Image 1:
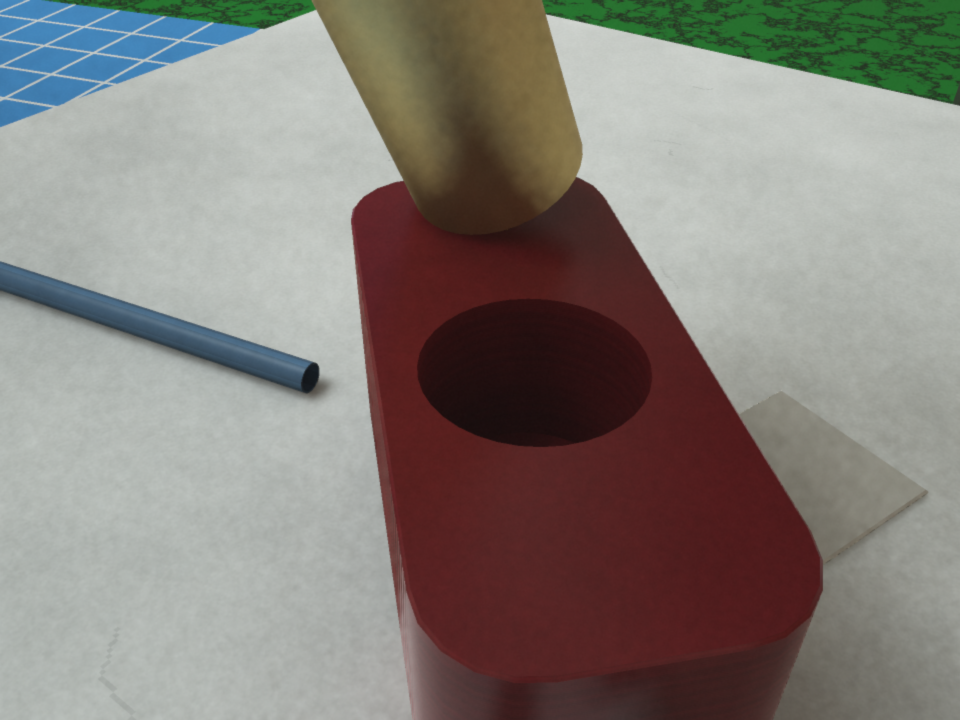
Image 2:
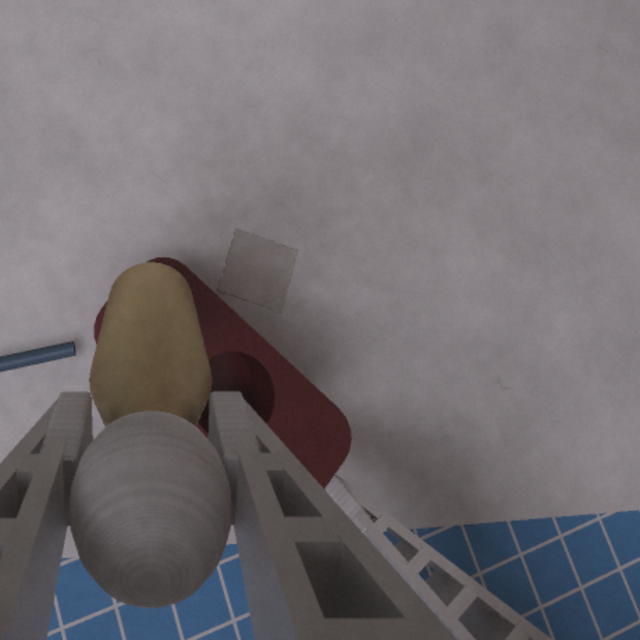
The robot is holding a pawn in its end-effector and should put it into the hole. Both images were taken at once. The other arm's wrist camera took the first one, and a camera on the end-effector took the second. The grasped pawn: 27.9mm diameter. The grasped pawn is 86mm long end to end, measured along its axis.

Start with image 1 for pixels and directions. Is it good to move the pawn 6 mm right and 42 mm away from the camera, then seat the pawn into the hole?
No. That move goes the wrong way. Swing the pawn's rear end 17° right and 17° away from the camera, pivoting on its leading end. Shift the pawn 6 mm right and 42 mm toward the camera. Then guide it straight in.
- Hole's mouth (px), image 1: (533, 365)
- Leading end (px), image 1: (496, 170)
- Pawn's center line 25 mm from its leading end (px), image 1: (445, 38)
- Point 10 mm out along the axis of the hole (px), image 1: (537, 299)
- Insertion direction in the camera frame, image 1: [0.00, 0.78, 0.62]
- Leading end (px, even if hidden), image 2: (150, 301)
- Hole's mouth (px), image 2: (233, 396)
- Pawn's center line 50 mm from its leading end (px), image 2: (150, 399)
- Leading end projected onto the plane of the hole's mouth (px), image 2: (149, 301)
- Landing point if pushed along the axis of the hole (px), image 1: (496, 200)
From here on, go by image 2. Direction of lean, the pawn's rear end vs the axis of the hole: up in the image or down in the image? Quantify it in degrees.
Down, 23°
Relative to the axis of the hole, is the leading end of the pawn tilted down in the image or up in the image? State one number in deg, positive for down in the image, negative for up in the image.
-23
